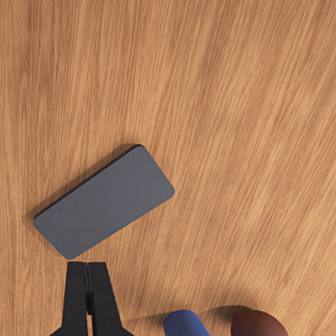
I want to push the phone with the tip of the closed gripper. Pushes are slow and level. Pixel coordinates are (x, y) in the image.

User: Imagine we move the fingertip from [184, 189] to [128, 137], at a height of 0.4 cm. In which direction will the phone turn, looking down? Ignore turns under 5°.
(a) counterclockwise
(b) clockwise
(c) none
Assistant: a
